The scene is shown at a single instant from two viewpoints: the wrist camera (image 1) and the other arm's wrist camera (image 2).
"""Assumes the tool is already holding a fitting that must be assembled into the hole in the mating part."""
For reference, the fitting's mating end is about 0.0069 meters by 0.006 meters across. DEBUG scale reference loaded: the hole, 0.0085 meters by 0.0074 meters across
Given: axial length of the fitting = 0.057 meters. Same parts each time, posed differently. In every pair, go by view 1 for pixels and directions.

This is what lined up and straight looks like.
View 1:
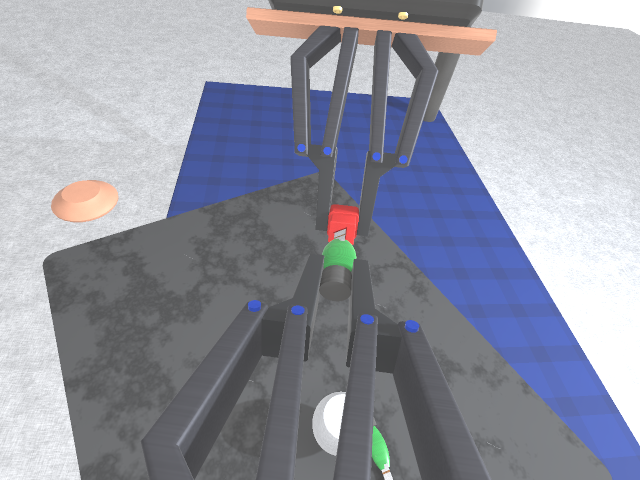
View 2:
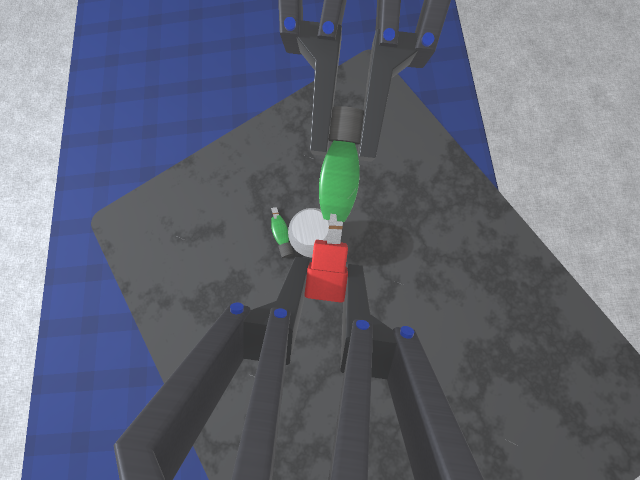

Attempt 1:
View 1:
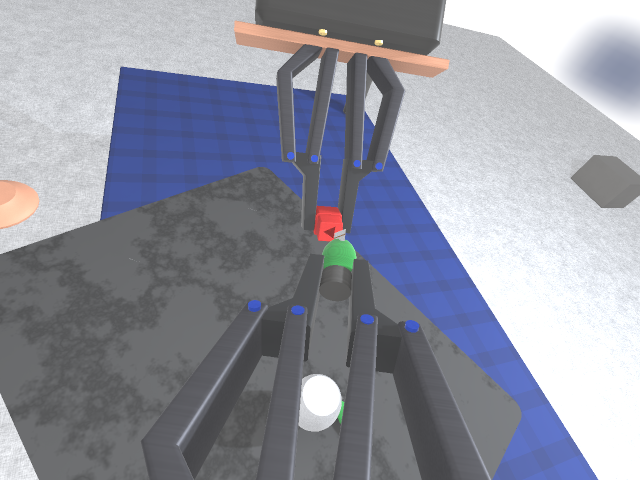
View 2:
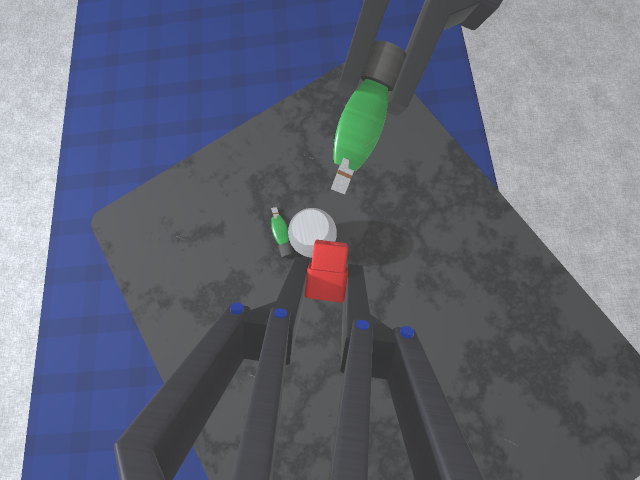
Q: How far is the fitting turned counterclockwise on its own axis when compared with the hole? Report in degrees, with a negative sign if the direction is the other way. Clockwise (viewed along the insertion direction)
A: 3
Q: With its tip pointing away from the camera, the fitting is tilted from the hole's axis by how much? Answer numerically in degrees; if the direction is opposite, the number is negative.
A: 7
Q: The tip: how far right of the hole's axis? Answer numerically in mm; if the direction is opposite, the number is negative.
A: 6.0
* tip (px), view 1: [341, 233]
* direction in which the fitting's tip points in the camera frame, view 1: [0.11, -0.44, 0.89]
